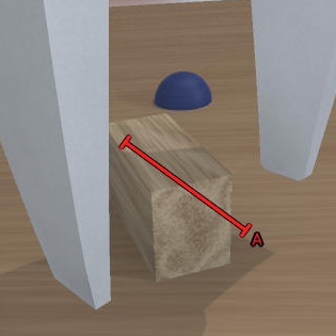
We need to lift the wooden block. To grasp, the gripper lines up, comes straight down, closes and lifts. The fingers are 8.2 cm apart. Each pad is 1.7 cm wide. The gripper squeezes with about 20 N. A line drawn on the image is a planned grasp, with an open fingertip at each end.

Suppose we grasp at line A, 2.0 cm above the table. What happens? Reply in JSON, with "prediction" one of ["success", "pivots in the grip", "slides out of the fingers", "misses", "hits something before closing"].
{"prediction": "success"}
